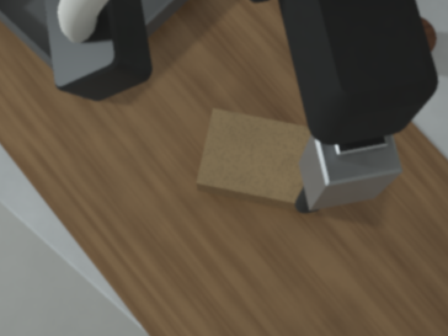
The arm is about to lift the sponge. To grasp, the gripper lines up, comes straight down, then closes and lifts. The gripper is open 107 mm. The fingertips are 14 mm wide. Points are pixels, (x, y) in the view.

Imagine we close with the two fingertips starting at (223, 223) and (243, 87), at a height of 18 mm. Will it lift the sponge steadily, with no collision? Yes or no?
Yes
